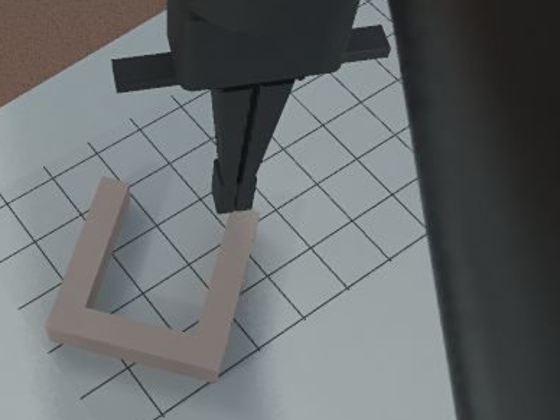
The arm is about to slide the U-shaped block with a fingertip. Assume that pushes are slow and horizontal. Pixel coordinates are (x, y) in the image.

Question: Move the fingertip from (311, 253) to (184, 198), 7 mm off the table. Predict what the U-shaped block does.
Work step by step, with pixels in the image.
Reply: In the image, it goes mostly left.
The center of mass is at (152, 290).
The push's line passes above the center of mass.
Pushing left, above the center of mass, turns it counterclockwise.
Answer: It slides, and turns counterclockwise by about 30° (seen from above).
